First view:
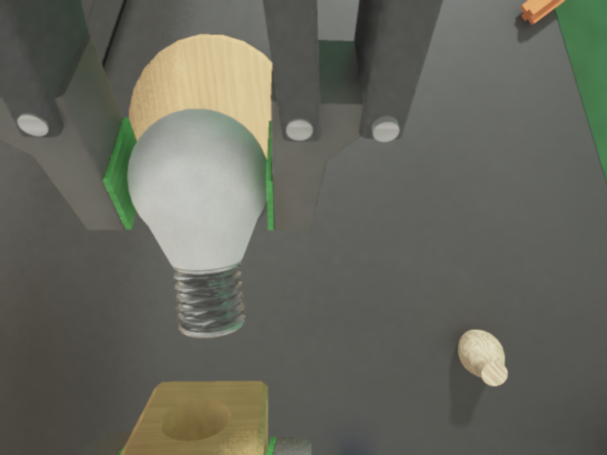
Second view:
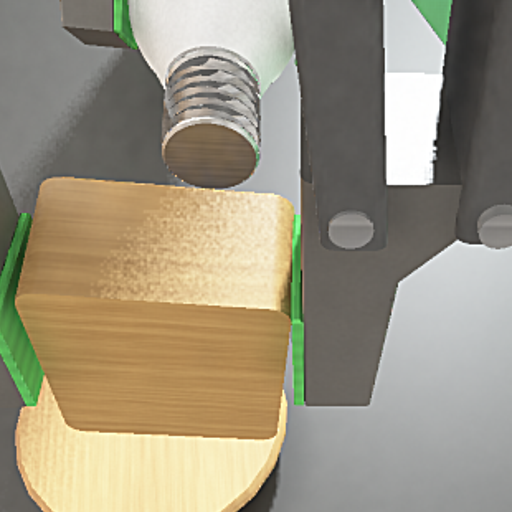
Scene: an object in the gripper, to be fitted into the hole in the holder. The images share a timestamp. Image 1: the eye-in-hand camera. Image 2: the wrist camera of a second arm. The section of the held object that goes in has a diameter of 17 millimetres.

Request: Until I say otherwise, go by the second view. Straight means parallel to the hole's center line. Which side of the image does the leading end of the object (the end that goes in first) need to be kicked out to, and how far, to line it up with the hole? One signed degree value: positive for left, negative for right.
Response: 3°

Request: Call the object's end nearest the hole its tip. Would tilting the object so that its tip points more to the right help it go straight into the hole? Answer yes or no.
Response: no

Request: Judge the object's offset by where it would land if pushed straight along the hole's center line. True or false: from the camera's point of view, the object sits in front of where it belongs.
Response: False

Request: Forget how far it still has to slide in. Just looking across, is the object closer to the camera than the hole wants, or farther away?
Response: farther away

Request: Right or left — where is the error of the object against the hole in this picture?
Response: Right

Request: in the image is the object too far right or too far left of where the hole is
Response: too far right
